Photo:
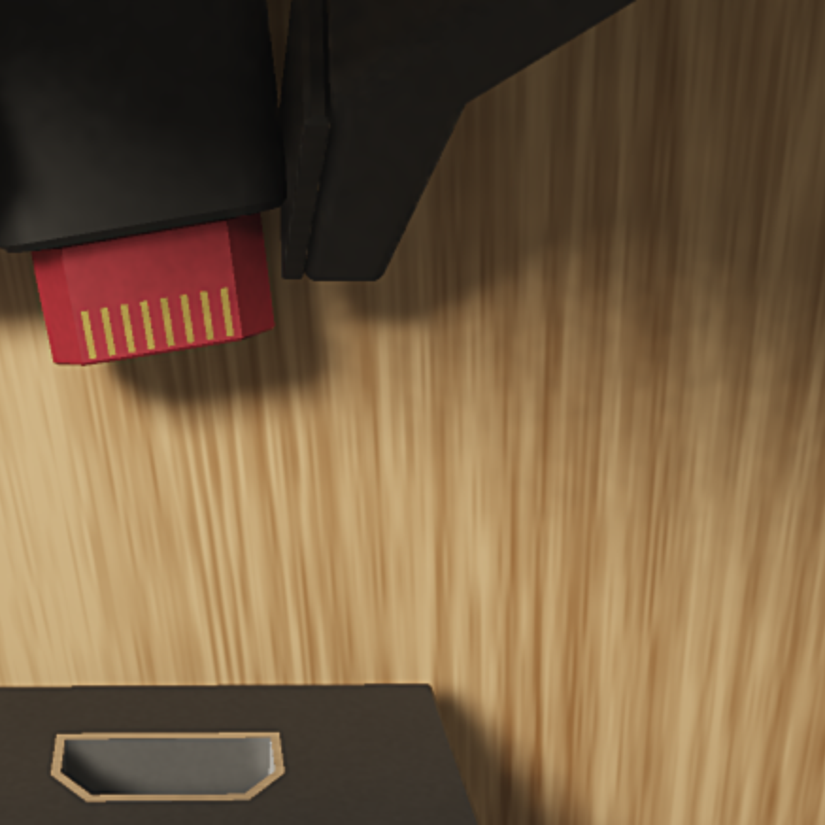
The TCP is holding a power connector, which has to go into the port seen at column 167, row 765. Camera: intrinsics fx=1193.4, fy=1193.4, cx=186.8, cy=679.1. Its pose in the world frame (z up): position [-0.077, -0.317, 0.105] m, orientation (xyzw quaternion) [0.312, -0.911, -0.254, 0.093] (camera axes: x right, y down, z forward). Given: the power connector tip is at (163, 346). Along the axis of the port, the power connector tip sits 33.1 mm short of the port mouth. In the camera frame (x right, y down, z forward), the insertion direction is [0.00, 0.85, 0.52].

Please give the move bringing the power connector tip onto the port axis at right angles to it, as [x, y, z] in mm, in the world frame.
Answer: [0.0, 0.0, 10.8]
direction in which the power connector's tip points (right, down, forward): [0.16, 0.90, 0.40]
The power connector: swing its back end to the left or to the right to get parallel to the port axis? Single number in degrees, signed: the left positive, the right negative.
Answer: -9
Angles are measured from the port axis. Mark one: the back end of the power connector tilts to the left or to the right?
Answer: left
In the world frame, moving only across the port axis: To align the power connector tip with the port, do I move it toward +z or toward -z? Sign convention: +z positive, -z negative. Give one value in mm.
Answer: 10.8
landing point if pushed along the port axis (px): (167, 698)
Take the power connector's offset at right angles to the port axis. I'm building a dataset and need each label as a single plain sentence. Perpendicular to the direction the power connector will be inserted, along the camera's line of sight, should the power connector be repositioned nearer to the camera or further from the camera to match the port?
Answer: It should be repositioned nearer to the camera.
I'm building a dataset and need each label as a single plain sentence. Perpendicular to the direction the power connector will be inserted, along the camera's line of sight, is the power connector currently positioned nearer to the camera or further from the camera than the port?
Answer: It is positioned further from the camera.
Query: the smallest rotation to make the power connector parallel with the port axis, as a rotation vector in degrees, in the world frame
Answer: [-6, -5, -9]
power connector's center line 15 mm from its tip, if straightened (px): (161, 140)
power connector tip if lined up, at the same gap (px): (163, 388)
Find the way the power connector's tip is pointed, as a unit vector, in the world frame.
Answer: [-0.73, 0.68, 0.13]
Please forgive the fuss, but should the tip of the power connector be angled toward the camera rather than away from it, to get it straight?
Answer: No
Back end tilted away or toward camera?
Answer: away
